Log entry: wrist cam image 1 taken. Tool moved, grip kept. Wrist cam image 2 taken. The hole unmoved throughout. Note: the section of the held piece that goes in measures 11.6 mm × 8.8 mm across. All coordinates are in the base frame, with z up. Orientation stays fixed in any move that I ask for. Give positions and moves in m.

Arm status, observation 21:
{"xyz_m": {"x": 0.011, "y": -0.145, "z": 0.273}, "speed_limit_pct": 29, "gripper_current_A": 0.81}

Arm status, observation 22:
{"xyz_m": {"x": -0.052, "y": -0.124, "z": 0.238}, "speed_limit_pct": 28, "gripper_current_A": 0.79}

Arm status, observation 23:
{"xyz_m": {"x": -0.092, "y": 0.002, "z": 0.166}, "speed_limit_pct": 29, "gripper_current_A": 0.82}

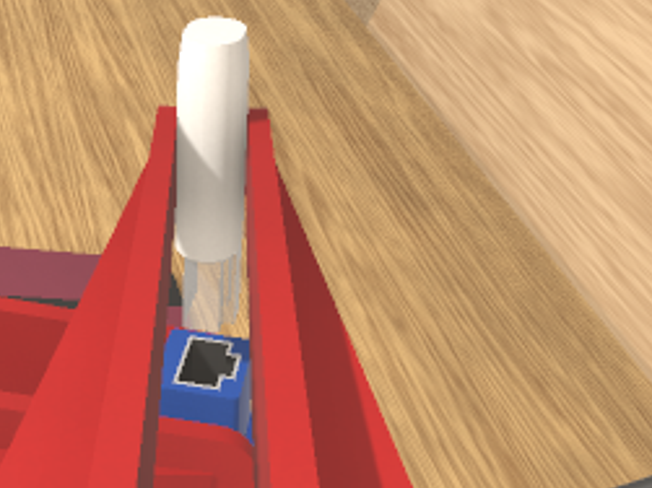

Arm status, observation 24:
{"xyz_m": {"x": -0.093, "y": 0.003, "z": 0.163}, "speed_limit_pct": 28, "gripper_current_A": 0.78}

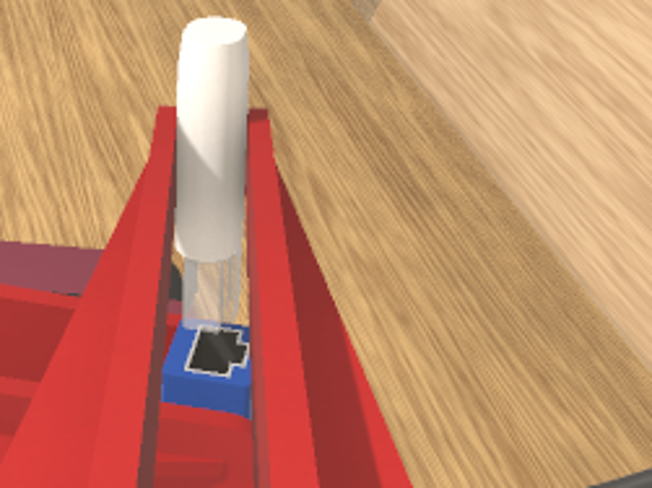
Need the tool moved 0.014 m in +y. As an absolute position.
{"x": -0.093, "y": 0.017, "z": 0.163}
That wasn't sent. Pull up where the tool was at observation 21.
{"x": 0.011, "y": -0.145, "z": 0.273}
